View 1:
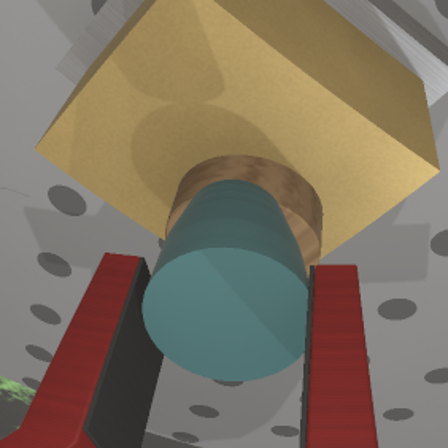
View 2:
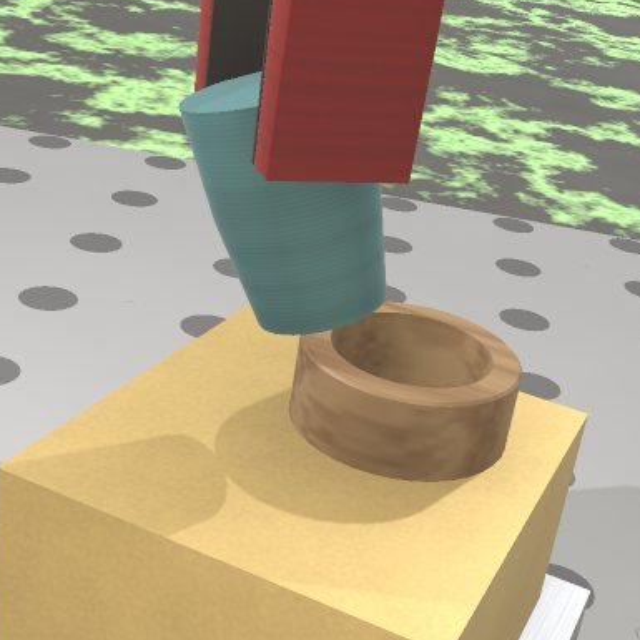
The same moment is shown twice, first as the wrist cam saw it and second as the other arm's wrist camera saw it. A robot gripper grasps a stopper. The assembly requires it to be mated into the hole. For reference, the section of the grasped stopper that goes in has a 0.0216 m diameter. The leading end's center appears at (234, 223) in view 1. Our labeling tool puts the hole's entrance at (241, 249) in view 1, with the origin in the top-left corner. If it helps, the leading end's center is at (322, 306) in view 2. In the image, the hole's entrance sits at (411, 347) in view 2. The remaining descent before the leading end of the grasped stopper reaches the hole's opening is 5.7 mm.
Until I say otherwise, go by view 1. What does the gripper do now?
Tilt the stopper's tail end 4° left and 20° away from the camera, pivoting on its leading end. Shift the stopper 2.1 mm right and 13.3 mm away from the camera. Then guide it straight in.
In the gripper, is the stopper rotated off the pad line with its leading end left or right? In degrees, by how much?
9° left
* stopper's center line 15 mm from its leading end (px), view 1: (232, 265)
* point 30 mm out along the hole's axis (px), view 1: (219, 378)
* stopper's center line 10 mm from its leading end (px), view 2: (305, 235)
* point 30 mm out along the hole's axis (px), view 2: (453, 136)
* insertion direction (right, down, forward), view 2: [-0.16, 0.92, 0.37]
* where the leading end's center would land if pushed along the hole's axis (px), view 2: (316, 345)
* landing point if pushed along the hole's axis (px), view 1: (239, 201)
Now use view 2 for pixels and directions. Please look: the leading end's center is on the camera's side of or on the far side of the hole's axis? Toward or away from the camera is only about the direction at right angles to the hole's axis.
camera's side
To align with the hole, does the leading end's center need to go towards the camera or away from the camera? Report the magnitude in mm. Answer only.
4.4 mm away
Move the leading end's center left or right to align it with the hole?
right
